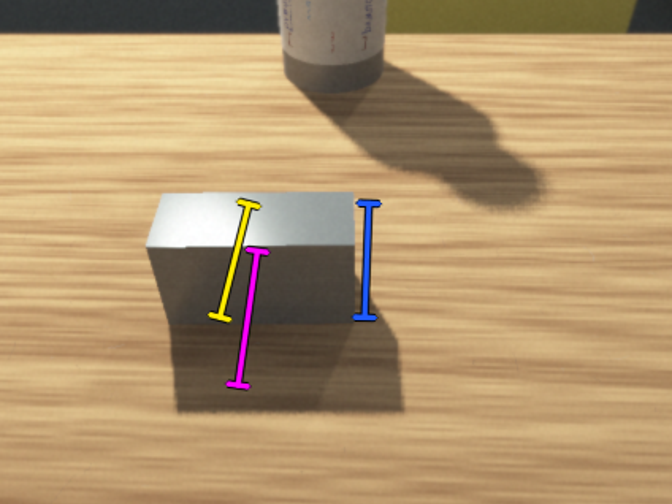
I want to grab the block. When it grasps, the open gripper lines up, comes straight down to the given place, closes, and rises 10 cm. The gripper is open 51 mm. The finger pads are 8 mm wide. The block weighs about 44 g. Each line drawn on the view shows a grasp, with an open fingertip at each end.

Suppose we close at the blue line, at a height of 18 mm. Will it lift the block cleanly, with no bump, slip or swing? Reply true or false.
false
